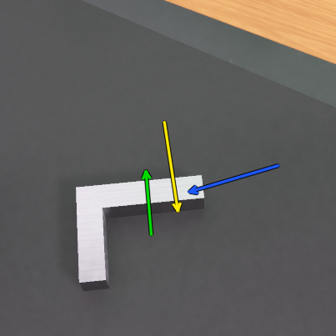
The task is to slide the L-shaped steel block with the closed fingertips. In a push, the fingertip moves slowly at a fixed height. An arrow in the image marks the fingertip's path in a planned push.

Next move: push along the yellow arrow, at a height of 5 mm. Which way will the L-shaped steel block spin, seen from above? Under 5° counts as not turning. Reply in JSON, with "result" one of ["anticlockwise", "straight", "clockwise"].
{"result": "clockwise"}
